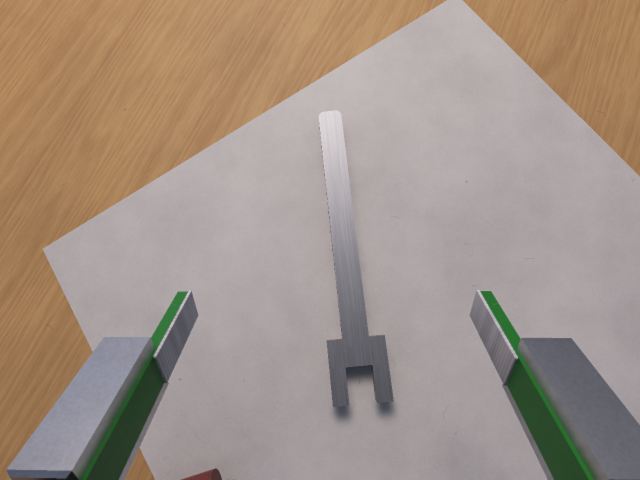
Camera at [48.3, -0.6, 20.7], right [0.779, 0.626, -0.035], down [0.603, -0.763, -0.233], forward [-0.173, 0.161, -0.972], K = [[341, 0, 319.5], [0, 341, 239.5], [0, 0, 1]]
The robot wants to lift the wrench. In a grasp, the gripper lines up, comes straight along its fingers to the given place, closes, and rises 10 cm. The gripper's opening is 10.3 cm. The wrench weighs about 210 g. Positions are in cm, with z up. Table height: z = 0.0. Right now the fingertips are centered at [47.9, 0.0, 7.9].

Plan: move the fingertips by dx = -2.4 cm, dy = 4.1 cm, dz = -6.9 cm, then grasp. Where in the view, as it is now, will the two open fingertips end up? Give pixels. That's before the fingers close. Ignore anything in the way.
[257, 230] and [430, 229]

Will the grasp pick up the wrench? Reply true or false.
true
